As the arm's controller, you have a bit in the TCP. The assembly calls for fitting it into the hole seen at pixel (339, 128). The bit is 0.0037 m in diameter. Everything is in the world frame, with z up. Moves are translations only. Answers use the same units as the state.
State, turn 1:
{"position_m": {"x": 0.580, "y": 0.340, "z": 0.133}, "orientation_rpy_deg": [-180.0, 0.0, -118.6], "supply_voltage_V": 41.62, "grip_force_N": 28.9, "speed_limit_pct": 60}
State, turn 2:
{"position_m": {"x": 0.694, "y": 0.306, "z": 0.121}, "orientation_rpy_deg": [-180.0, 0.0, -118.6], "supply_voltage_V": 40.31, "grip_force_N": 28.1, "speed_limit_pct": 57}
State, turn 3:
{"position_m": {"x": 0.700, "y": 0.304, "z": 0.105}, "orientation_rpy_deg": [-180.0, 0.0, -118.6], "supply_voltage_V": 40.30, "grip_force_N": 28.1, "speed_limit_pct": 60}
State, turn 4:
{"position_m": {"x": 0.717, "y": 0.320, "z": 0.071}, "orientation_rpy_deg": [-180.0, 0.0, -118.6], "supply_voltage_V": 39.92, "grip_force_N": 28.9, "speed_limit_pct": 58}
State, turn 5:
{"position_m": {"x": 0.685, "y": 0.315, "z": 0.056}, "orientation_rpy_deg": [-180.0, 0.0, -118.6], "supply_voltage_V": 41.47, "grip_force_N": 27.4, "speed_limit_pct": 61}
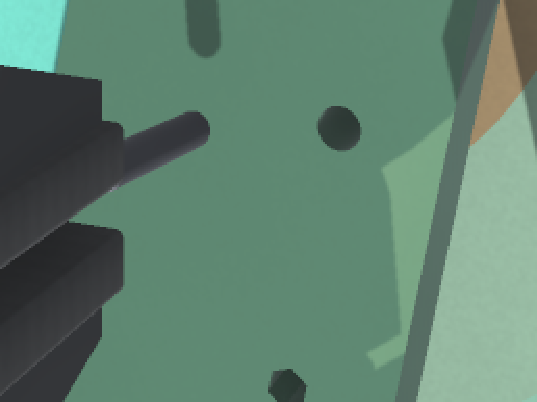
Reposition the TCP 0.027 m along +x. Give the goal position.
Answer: {"x": 0.712, "y": 0.315, "z": 0.056}
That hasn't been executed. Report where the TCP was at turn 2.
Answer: {"x": 0.694, "y": 0.306, "z": 0.121}
